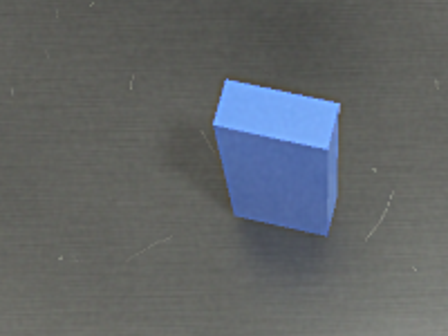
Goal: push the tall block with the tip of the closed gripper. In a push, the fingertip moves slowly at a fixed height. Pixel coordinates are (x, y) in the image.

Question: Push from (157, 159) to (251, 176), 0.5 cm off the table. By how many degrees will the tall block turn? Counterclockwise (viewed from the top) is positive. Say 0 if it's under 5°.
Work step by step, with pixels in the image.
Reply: In the image, it goes mostly right.
The center of mass is at (281, 165). Projected to the push's height, it's at (285, 202).
The push's line passes above the center of mass.
Pushing right, above the center of mass, turns it clockwise.
Answer: -8
